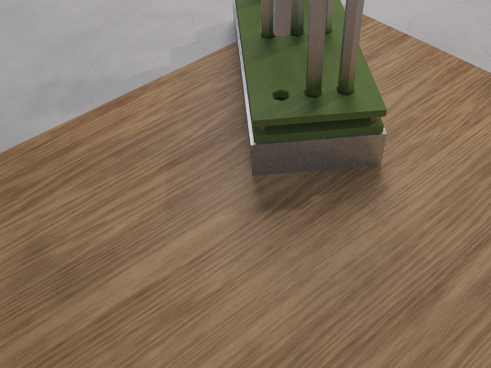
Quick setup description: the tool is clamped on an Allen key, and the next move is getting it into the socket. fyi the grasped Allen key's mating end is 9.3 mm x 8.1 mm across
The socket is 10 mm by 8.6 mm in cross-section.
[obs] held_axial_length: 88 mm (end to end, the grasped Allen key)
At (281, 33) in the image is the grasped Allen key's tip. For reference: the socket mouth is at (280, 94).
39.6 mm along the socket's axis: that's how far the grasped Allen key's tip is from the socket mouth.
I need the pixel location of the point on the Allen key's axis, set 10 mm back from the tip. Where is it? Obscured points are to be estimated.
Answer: (282, 15)
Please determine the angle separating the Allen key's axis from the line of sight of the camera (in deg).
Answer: 60 degrees
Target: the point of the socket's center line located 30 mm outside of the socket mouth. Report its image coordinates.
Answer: (281, 48)
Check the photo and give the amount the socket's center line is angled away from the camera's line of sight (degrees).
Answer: 54 degrees
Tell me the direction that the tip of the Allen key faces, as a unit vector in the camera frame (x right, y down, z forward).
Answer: [0.01, 0.70, 0.71]
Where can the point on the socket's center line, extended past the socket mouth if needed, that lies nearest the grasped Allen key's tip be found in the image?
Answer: (281, 31)
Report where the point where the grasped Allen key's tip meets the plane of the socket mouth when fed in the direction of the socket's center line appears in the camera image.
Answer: (281, 96)
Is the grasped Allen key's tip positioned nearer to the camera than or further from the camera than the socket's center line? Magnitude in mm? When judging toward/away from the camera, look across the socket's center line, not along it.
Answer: nearer, 1.9 mm
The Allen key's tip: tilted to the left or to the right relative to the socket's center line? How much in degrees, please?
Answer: left, 2 degrees
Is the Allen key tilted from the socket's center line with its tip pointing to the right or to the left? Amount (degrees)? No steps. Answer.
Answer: left, 2 degrees
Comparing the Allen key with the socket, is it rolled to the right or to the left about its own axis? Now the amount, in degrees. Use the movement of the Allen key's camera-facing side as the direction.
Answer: right, 3 degrees
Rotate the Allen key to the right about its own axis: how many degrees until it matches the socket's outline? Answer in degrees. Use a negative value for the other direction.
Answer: -3
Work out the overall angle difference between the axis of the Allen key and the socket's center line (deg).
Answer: 2 degrees
